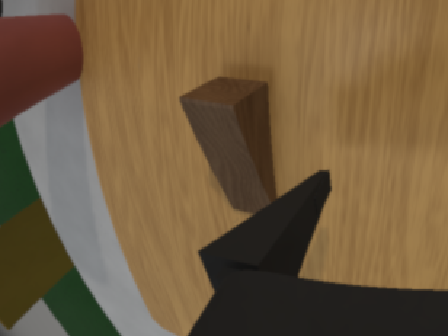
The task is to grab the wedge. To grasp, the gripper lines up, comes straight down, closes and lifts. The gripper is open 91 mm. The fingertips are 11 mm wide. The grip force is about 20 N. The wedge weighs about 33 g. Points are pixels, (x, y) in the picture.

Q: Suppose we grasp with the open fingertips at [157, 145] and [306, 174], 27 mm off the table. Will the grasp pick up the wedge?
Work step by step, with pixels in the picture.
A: Way in: clear.
Between the pads: nothing. They close 1 mm short of it.
Answer: No
